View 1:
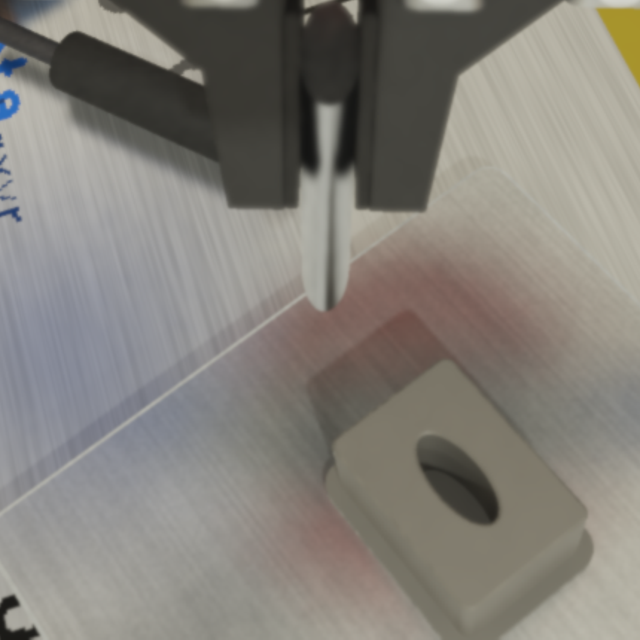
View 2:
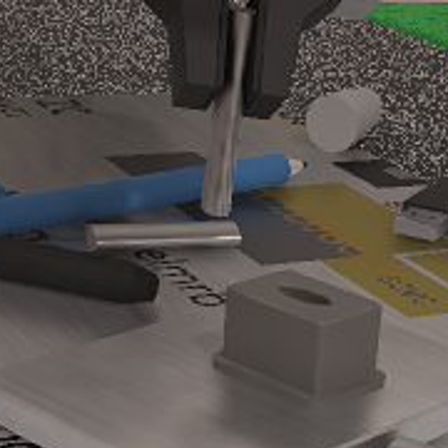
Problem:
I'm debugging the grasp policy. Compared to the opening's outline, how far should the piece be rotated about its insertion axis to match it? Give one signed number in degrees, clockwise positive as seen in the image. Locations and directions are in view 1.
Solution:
-38.2°

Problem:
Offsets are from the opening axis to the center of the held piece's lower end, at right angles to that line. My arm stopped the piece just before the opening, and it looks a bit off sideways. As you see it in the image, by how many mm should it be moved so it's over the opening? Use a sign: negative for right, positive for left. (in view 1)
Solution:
-12.6 mm

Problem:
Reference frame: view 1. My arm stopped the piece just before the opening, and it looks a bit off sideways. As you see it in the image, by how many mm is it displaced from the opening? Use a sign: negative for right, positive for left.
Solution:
+12.6 mm

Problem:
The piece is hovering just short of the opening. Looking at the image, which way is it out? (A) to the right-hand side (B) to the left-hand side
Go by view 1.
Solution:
B

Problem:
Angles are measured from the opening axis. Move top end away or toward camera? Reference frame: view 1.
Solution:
toward

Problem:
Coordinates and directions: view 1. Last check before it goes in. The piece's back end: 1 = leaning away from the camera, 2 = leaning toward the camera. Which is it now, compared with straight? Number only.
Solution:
1

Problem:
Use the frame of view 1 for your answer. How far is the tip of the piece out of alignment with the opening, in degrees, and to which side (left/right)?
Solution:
5.9 degrees, left

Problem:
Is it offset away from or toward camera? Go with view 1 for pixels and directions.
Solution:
Away
